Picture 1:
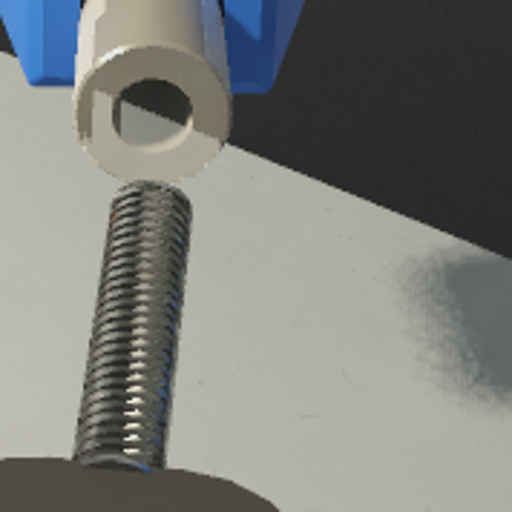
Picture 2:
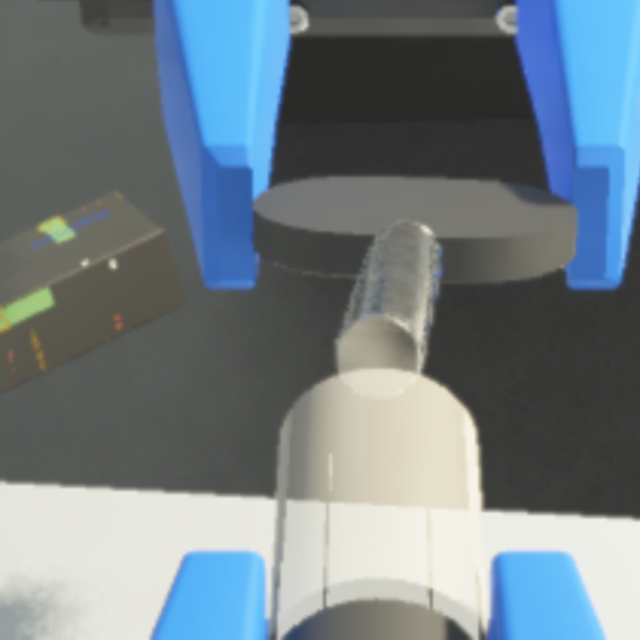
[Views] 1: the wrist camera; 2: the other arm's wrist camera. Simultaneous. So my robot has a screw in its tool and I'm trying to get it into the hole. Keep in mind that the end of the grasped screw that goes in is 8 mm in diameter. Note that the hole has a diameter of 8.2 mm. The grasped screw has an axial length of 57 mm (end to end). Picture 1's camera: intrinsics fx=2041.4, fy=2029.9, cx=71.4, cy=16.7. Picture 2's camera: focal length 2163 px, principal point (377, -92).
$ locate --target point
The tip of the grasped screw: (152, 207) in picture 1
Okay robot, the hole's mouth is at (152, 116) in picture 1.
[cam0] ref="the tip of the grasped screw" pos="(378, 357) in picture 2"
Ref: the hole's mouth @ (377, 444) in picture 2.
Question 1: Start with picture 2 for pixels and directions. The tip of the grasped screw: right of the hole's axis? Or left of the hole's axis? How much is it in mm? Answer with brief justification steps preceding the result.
Leading end at (378, 357), hole at (377, 444)
Gap along the axis ≈ 14.9 mm
Pushed straight in, it lands at (378, 470)
Its miss has a component of 0.4 px right
Scale that way ≈ 12.14 px/mm
Offset = 0.4 / 12.14 = 0.0 mm
So: 0.0 mm
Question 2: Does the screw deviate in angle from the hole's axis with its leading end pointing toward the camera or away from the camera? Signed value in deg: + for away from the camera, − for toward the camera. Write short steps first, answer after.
Leading end at (378, 357)
50 mm back along its center line: (417, 213)
If it were straight, that would be at (378, 70)
The difference has a component of 128.0 px away from the camera
At about 7.67 px/mm, that's 128.0 / 7.67 = 16.7 mm
Its rear end leans asin(16.7 / 50) = 20° that way, so its leading end points toward the camera
So: -20
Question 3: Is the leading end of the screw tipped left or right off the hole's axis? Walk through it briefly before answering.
Leading end at (378, 357)
50 mm back along its center line: (417, 213)
If it were straight, that would be at (378, 70)
The difference has a component of 39.6 px right
At about 9.04 px/mm, that's 39.6 / 9.04 = 4.4 mm
Its rear end leans asin(4.4 / 50) = 5° that way, so its leading end points left
So: Left
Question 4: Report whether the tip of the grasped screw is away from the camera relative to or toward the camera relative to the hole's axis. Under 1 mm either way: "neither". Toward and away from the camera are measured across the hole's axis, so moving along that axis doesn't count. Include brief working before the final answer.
Picture 2: leading end at (378, 357), hole at (377, 444)
Picture 1: leading end at (152, 207), hole at (152, 116)
Let g be the gap along the axis, d the offset away from picture 2's camera, and s the offset to the right in picture 2
s ≈ 0.0 mm
In picture 2 it looks 7.5 mm out along the axis: 0.65 g - 0.76 d = 7.5
In picture 1 it looks 8.6 mm out along the axis: 0.41 g + 0.91 d - 0.04 s = 8.6
Solving: g = 14.8 mm, d = 2.8 mm
So: Away
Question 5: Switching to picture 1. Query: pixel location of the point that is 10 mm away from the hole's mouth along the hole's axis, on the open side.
(153, 158)
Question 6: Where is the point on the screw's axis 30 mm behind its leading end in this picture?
(118, 464)
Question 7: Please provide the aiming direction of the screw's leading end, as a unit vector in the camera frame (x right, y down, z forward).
[0.12, -0.65, 0.75]
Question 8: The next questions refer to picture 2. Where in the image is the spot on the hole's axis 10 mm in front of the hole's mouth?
(377, 366)
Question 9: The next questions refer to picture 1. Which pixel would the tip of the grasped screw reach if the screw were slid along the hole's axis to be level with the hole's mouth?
(151, 141)
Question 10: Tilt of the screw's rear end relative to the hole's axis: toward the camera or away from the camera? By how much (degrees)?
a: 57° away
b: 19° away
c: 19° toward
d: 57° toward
b
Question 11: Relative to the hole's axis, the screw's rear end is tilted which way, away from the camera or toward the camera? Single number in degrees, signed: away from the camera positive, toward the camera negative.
19
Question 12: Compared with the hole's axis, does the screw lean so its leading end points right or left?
Right
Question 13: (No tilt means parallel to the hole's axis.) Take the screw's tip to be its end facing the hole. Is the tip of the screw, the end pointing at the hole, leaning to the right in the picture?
Yes
